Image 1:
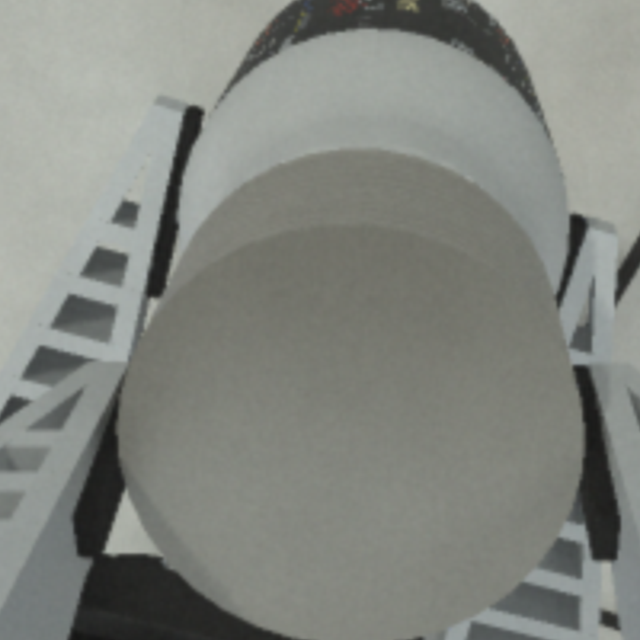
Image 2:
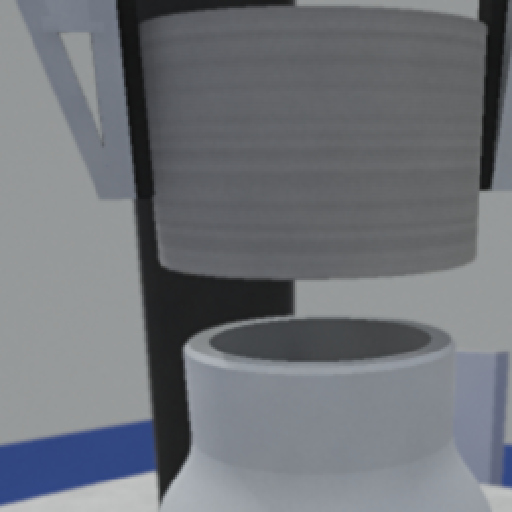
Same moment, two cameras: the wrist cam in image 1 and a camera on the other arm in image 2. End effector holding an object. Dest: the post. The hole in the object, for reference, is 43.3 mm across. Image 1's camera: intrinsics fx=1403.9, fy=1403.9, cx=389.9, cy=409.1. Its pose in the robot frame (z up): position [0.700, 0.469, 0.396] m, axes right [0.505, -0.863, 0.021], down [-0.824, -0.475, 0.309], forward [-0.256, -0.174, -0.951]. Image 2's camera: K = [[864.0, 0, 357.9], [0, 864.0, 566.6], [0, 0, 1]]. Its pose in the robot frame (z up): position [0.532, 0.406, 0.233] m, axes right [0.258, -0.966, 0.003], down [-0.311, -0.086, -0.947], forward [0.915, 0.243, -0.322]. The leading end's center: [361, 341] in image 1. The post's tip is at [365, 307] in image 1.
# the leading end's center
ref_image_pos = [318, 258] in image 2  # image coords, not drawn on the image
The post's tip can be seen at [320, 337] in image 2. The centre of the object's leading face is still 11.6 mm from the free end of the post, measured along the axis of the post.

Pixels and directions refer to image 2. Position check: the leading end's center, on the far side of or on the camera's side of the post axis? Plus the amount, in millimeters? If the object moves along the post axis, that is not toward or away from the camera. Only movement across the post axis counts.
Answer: 0.0 mm
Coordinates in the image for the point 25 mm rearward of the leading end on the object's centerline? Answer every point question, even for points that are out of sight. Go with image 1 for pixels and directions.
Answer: [352, 432]
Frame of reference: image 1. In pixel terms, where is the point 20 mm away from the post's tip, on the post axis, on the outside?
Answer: [358, 369]
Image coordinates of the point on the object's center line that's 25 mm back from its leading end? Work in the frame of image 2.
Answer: [313, 64]
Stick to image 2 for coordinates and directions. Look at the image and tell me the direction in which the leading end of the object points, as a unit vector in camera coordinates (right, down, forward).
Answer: [0.01, 0.90, 0.44]
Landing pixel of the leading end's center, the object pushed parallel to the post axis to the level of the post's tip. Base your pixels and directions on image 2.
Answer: [320, 337]
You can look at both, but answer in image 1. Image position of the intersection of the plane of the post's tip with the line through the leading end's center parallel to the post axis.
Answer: [365, 307]
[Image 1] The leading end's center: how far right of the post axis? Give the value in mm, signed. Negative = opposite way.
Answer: 0.0
